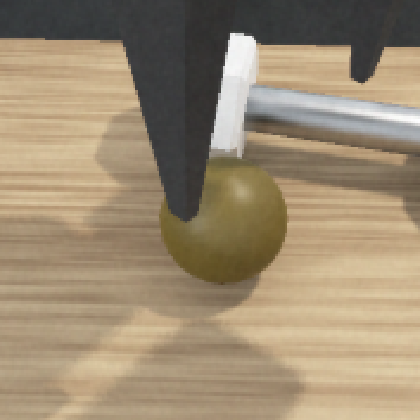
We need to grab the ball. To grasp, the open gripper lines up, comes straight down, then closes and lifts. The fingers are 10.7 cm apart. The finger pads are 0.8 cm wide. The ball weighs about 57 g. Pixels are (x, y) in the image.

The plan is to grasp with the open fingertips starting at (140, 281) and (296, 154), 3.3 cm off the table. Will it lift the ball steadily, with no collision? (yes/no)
yes
